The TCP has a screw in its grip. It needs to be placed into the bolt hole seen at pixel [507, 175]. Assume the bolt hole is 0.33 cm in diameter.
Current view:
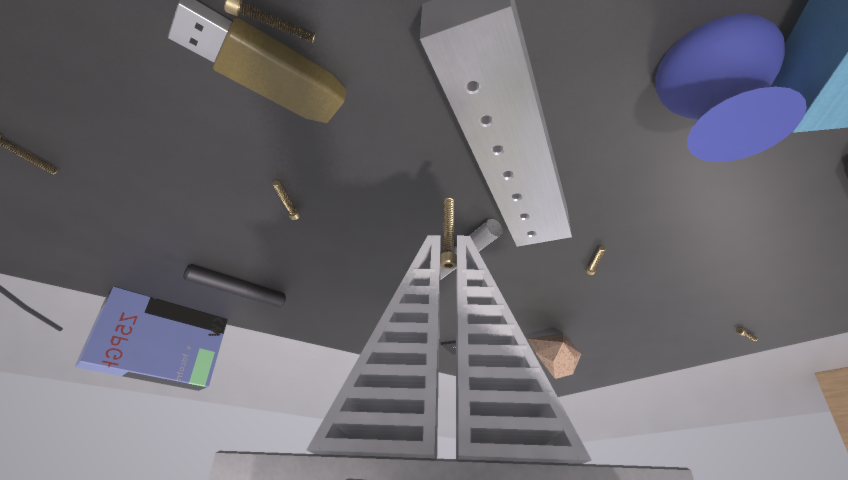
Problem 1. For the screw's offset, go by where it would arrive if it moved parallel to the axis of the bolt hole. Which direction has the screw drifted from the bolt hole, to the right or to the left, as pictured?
It has drifted to the left.

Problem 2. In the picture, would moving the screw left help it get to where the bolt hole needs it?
No

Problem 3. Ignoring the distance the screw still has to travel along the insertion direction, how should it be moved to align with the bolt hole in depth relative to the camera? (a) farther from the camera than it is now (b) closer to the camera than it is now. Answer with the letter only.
a

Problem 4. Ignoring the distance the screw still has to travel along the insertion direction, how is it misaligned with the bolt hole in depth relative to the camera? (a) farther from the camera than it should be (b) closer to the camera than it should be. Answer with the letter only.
b
